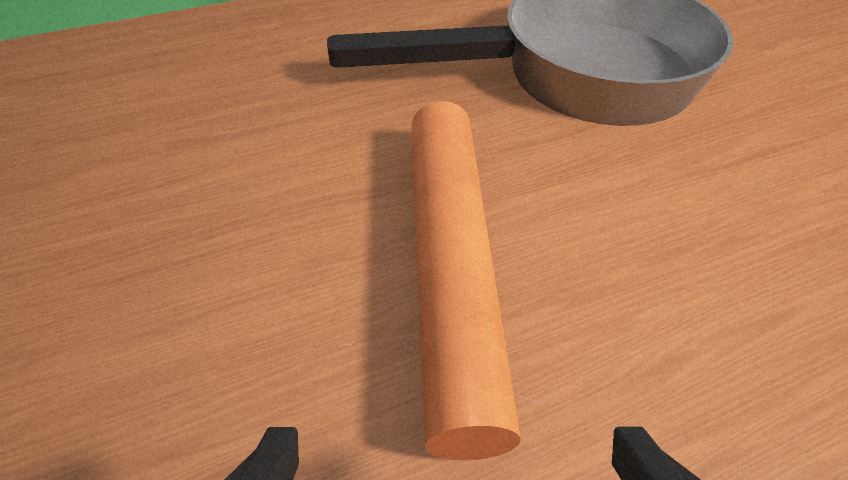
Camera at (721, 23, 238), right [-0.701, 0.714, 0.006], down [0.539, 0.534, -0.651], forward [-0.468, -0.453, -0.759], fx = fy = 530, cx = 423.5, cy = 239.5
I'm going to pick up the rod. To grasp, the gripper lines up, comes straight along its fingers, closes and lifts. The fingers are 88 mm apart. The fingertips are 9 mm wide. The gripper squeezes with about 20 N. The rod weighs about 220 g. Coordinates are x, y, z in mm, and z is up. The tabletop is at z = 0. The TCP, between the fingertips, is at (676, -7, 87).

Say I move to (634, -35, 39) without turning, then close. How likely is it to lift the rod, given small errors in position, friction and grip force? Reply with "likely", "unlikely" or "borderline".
unlikely

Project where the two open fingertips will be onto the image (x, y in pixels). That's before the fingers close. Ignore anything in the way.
(362, 365) and (576, 365)

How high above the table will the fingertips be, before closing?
39 mm

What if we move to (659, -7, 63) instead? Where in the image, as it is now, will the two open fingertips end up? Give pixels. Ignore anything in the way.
(352, 435) and (619, 435)

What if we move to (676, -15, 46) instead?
(306, 473) and (559, 473)

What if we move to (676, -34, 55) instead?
(268, 424) and (519, 424)
